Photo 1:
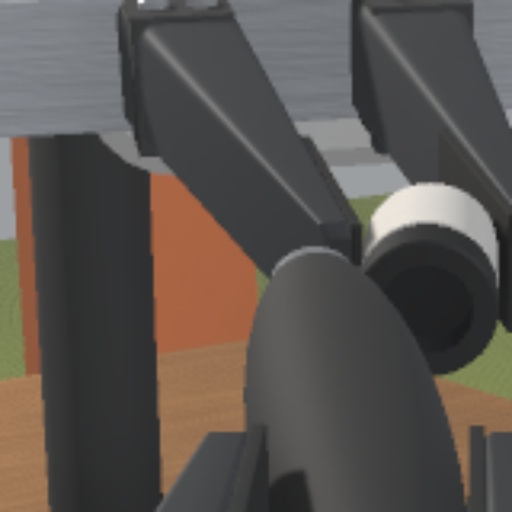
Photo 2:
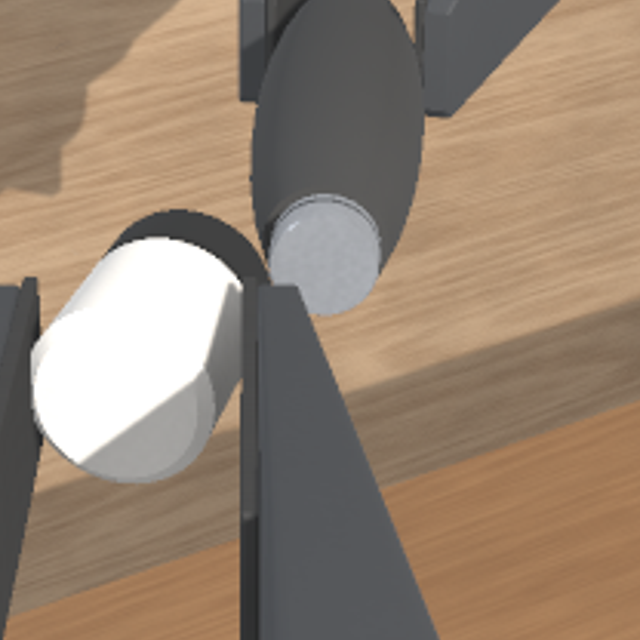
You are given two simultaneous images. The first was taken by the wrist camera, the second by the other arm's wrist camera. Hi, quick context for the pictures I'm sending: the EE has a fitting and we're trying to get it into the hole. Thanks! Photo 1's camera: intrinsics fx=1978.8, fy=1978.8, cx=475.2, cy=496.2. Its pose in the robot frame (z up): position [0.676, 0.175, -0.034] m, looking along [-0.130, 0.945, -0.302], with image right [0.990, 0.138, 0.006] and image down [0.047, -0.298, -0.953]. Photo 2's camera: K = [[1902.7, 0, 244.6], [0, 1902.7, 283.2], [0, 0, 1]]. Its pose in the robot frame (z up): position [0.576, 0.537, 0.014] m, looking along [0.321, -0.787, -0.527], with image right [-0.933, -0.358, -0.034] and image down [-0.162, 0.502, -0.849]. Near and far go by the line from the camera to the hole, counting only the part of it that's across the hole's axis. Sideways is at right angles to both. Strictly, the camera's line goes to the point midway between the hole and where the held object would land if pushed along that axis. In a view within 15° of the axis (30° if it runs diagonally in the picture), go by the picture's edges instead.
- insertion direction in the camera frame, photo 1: [0.00, -0.43, 0.90]
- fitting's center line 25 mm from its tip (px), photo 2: [333, 172]
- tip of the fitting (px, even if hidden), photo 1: [314, 288]
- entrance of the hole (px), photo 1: [426, 310]

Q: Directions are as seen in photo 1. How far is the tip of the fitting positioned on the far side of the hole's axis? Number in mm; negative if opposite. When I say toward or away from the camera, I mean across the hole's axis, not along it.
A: -1

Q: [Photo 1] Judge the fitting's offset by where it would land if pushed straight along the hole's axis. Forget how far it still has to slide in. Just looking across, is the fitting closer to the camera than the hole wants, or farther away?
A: closer
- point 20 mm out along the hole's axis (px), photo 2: [237, 213]
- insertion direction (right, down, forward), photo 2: [-0.23, 0.40, -0.89]
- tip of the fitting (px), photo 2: [323, 267]
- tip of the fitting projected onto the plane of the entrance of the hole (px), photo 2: [320, 272]

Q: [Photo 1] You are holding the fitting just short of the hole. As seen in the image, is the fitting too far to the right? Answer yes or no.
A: No
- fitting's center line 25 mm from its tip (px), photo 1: [332, 368]

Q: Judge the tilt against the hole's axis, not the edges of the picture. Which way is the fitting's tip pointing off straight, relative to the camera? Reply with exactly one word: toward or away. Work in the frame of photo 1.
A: away

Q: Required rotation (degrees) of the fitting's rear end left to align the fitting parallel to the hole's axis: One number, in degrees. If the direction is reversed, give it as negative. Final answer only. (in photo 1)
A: 8

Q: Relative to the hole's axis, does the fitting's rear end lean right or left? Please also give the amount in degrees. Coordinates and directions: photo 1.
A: right, 8°
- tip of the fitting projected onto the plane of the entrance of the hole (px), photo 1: [315, 284]
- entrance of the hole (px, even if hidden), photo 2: [188, 289]
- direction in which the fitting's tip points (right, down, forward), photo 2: [-0.08, 0.41, -0.91]

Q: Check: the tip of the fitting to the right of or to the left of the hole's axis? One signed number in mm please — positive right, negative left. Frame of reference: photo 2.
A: 10

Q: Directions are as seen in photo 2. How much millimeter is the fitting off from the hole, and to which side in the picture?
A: 10 mm to the right
